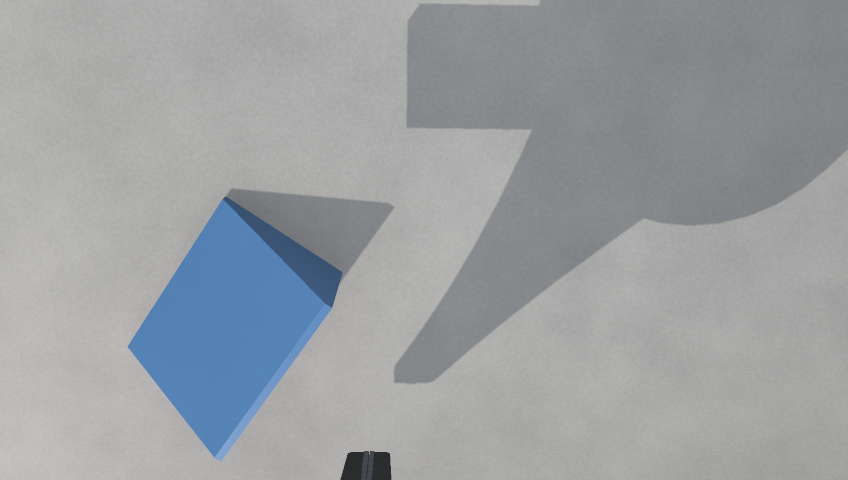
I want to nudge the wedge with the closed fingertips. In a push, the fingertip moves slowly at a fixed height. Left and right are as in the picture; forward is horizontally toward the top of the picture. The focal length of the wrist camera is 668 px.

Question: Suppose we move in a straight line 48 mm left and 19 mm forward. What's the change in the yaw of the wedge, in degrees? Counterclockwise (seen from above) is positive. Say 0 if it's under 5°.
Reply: -38
